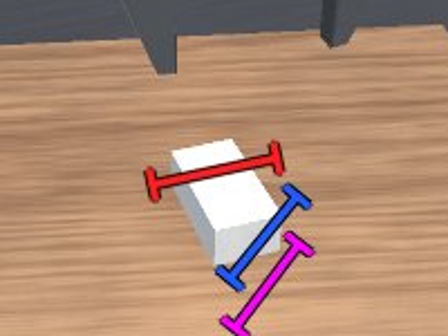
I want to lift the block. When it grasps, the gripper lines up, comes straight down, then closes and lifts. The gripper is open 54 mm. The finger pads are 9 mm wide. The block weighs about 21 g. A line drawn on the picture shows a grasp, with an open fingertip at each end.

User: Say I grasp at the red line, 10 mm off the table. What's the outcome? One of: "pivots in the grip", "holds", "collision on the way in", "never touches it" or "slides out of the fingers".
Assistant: holds
